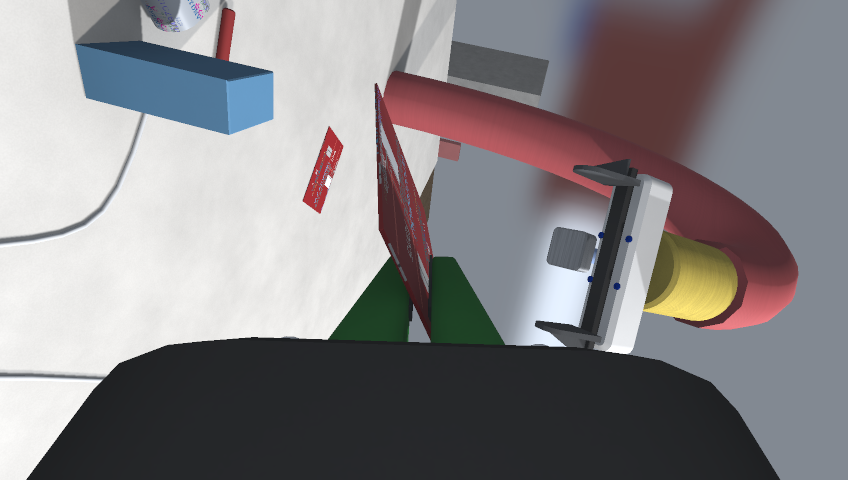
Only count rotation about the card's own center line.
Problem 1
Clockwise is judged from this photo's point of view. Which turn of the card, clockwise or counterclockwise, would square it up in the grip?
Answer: Clockwise
